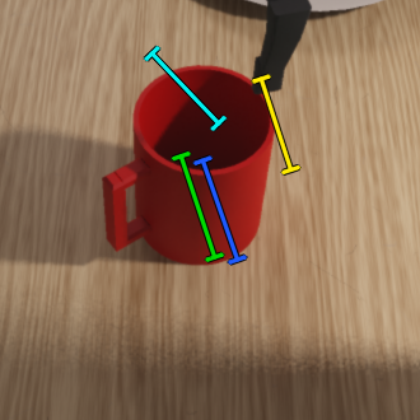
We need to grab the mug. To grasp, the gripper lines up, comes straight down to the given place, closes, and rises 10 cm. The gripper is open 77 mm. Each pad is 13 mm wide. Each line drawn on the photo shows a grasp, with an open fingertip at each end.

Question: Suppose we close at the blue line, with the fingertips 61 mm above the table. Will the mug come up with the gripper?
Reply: Yes
